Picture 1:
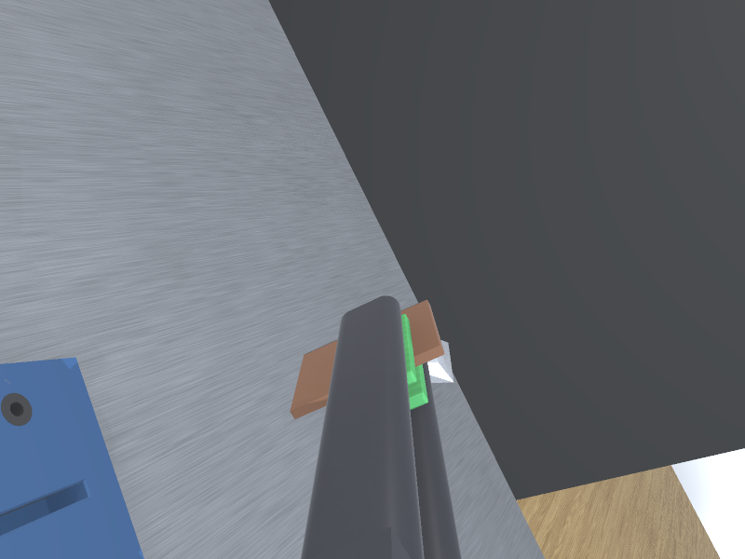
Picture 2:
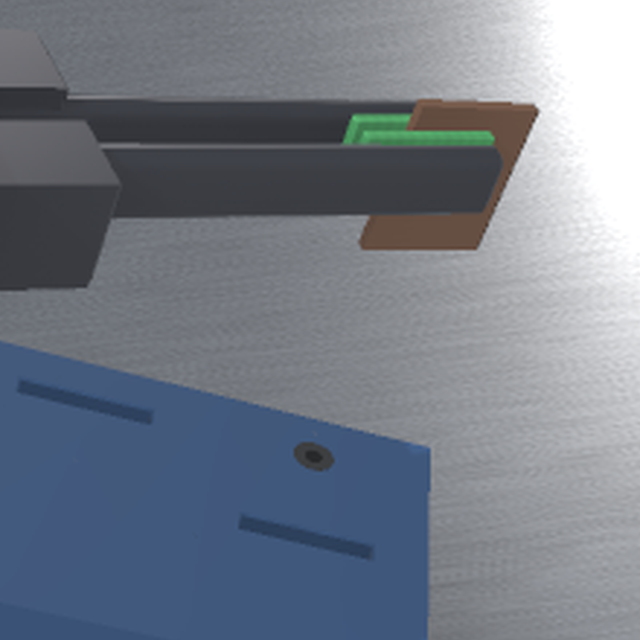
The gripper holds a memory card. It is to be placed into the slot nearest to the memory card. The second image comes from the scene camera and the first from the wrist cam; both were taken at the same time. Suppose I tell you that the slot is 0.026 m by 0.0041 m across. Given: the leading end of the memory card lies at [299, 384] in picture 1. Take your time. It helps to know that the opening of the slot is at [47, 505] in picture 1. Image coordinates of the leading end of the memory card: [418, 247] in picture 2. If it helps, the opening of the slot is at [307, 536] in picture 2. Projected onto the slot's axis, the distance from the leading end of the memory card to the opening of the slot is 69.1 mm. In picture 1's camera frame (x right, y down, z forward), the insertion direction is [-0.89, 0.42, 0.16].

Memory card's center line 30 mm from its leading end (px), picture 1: [426, 327]
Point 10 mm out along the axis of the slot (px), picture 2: [323, 497]
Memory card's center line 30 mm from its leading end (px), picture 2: [476, 113]
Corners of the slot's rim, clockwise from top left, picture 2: [242, 513], [373, 544], [372, 558], [240, 527]
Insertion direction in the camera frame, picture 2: [-0.36, 0.81, 0.47]
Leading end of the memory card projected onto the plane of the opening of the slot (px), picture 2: [306, 530]
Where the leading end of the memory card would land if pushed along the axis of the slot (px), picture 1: [43, 498]
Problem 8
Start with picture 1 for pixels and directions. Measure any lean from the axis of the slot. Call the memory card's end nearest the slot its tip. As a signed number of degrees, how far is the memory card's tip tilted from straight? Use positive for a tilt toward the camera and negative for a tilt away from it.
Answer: +2°
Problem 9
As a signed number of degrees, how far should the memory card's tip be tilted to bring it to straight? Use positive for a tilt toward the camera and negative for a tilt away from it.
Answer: -2°
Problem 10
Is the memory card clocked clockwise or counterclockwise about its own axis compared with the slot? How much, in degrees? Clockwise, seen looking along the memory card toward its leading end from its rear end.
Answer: Counterclockwise, 26°
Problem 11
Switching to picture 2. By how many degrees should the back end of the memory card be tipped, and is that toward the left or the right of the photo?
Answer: 2°, toward the left.
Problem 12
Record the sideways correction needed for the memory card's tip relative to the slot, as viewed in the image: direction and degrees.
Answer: Right, 2°
